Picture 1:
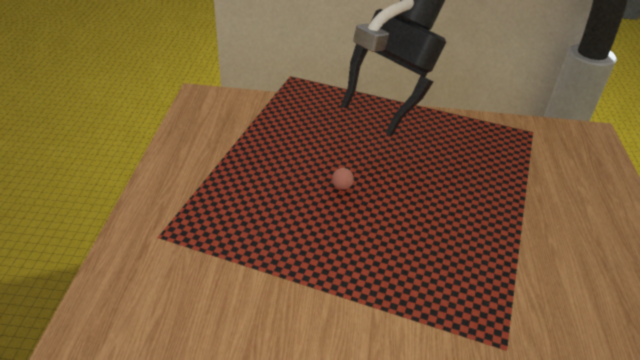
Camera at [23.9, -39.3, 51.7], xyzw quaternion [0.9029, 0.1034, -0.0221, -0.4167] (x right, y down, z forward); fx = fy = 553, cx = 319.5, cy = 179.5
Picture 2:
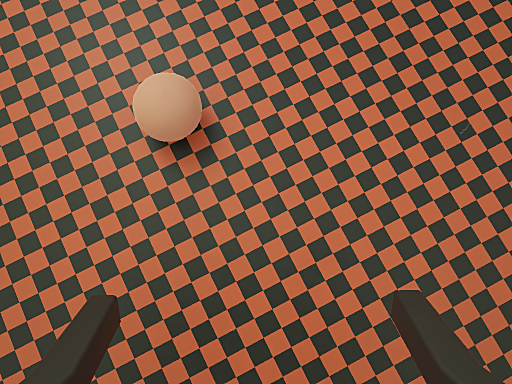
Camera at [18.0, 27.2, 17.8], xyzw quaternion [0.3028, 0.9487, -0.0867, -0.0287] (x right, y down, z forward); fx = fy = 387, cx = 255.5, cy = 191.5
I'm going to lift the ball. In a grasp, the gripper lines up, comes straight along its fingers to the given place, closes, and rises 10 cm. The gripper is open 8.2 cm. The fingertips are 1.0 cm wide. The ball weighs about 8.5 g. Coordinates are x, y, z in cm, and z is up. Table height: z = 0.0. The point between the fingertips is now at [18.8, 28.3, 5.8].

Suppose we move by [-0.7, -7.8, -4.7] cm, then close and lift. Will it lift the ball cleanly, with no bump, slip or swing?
No

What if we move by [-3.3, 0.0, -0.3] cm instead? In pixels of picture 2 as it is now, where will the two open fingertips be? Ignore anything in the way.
[210, 246] and [468, 242]

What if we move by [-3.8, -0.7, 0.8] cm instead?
[206, 214] and [487, 210]

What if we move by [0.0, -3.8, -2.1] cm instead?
[85, 216] and [307, 213]
